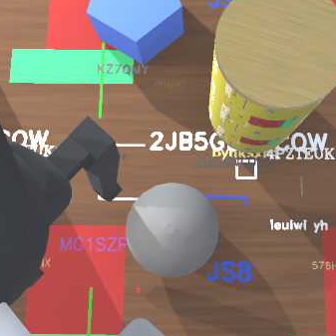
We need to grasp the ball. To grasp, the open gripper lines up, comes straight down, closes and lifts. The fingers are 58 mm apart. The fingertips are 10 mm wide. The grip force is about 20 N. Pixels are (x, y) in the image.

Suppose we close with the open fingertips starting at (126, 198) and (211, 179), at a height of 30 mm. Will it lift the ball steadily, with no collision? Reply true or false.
false
